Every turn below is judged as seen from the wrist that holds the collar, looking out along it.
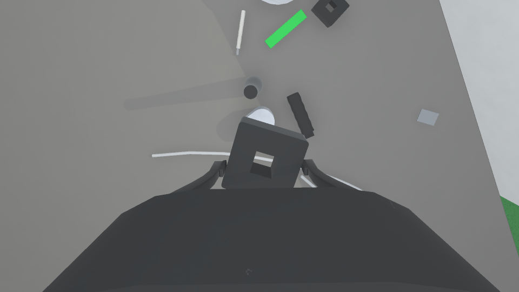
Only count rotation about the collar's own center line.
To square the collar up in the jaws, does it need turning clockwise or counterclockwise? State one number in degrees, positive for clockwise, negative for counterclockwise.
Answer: -18

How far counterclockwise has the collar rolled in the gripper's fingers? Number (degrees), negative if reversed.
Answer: -18
